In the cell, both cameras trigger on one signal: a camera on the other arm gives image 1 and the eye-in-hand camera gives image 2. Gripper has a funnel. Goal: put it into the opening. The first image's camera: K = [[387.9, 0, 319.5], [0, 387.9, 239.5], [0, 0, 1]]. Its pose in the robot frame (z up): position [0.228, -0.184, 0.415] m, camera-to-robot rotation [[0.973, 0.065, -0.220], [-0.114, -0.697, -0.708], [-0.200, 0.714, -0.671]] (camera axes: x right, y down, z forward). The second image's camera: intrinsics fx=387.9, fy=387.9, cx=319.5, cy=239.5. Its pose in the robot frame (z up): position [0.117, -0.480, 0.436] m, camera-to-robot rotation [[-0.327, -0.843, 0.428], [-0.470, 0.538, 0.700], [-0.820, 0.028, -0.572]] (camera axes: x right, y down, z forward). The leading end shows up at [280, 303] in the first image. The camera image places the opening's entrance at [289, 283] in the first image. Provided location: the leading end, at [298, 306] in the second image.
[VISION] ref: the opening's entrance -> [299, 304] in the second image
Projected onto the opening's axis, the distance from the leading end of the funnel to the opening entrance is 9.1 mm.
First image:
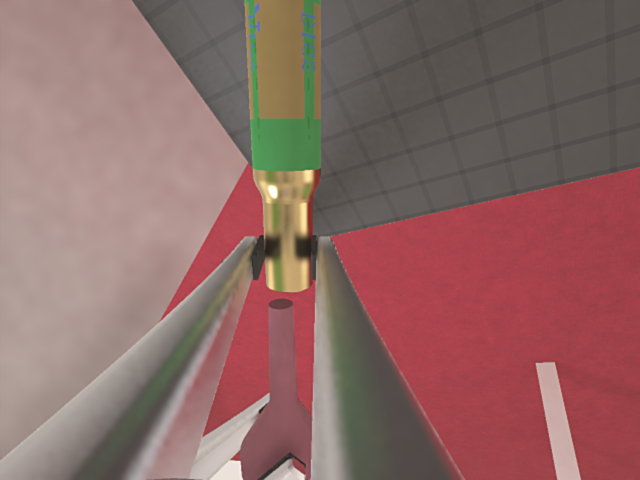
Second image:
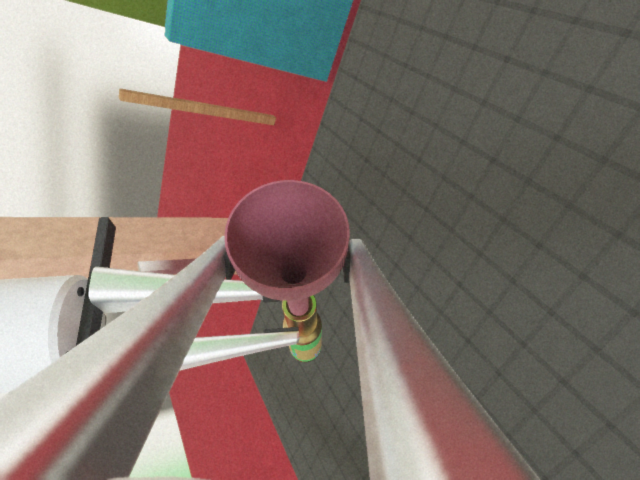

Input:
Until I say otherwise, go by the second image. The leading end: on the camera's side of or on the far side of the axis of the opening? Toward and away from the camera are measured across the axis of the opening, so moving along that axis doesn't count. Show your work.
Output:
The second image: leading end at [298, 306], opening at [299, 304]
The first image: leading end at [280, 303], opening at [289, 283]
Let g be the gap along the axis, d the offset away from the second image's camera, and s the offset to the right in the second image
s ≈ -0.4 mm
In the second image it looks -1.0 mm out along the axis: 0.31 g + 0.95 d = -1.0
In the first image it looks 8.3 mm out along the axis: 0.92 g + 0.06 d - 0.38 s = 8.3
Solving: g = 9.1 mm, d = -4.0 mm
Answer: camera's side

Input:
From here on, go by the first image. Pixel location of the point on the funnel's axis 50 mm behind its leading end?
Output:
[283, 405]

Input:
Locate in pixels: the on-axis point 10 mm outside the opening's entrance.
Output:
[290, 305]

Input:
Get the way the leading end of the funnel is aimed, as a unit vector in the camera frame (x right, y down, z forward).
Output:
[0.00, -0.96, -0.28]

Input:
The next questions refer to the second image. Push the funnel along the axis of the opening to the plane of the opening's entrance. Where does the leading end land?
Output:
[299, 311]

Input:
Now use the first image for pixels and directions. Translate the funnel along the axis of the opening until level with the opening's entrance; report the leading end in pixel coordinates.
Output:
[280, 283]
